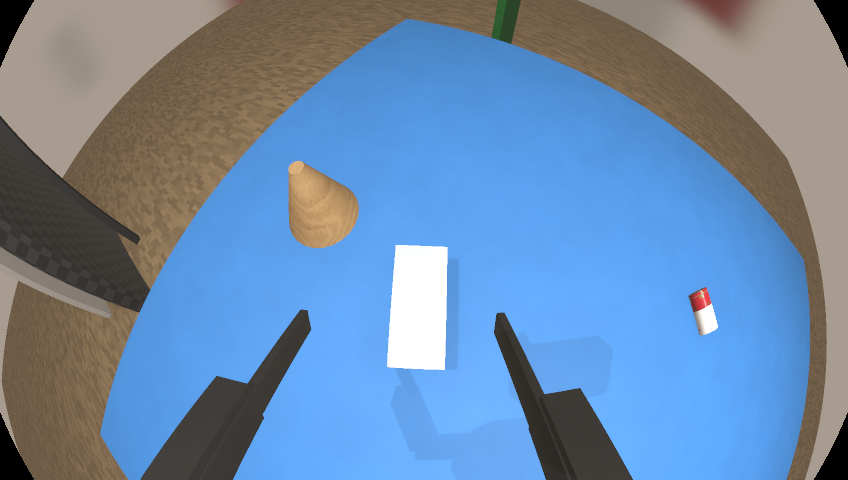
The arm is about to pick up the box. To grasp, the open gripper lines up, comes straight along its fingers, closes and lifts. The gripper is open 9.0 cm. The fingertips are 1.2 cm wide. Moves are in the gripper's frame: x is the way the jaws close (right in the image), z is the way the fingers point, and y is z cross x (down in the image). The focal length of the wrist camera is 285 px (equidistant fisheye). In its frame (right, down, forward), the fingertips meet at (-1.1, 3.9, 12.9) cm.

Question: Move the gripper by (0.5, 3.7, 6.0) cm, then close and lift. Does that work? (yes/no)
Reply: yes

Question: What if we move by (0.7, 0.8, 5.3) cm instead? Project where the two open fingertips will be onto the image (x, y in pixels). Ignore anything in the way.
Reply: (348, 288) and (485, 289)

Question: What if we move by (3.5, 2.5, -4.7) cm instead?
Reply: (370, 438) and (585, 420)
